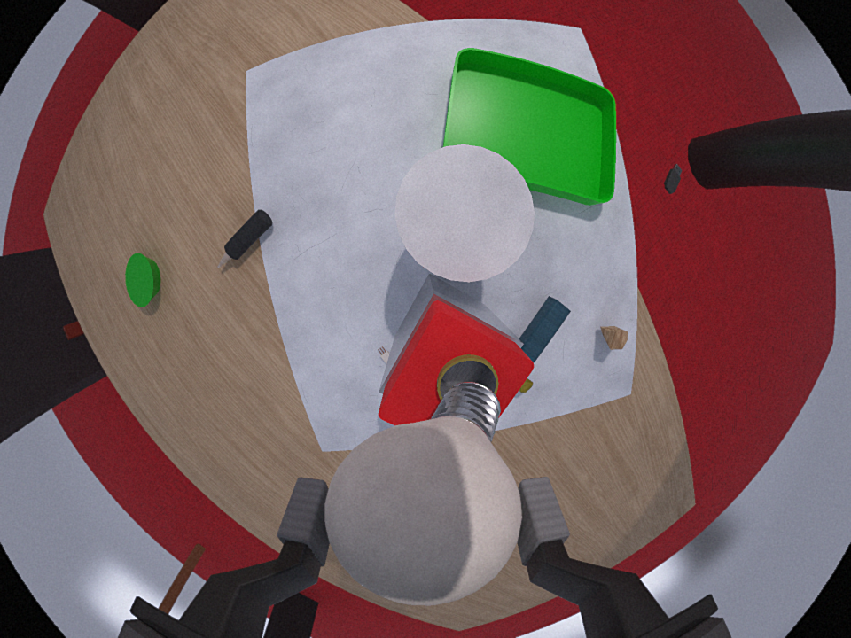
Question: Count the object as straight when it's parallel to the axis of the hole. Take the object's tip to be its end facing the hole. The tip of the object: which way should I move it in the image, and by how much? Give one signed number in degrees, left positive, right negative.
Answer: 22°
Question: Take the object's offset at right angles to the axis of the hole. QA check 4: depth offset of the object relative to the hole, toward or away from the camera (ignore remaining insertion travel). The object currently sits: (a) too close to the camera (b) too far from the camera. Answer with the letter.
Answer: b
